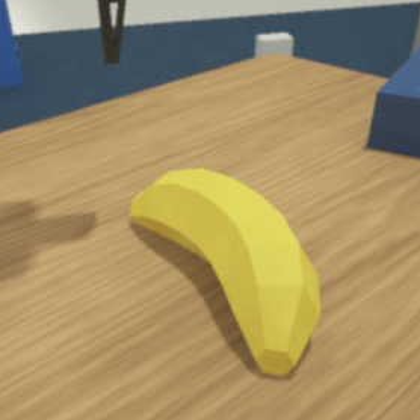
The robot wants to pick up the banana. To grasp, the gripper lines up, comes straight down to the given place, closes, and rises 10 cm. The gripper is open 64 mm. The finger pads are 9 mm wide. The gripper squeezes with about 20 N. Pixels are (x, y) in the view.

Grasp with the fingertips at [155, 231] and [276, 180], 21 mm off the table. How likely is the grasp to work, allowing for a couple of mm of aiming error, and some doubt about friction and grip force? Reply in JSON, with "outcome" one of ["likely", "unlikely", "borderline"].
{"outcome": "borderline"}
